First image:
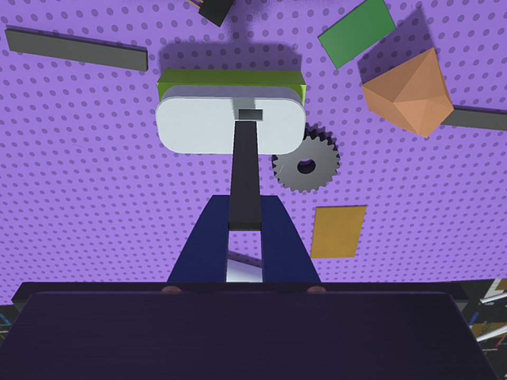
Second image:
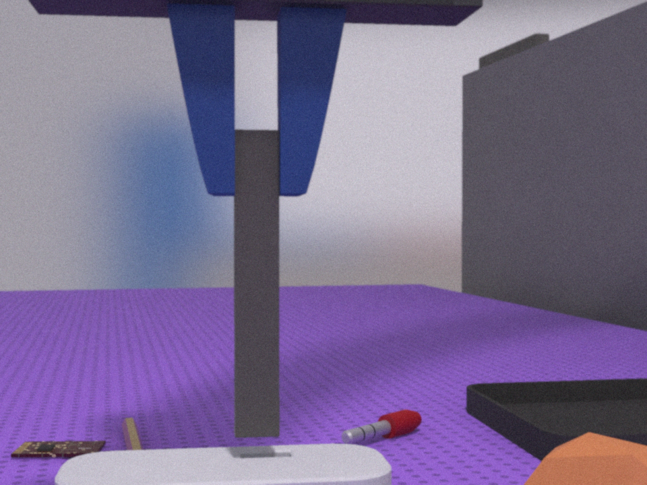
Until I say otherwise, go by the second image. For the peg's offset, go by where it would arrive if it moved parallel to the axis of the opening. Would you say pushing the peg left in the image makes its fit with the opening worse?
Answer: Yes

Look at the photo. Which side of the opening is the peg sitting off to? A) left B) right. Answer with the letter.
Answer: A

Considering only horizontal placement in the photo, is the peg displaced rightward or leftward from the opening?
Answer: It's displaced leftward.

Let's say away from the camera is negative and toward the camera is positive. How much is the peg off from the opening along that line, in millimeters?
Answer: +3 mm

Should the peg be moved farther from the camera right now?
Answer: Yes
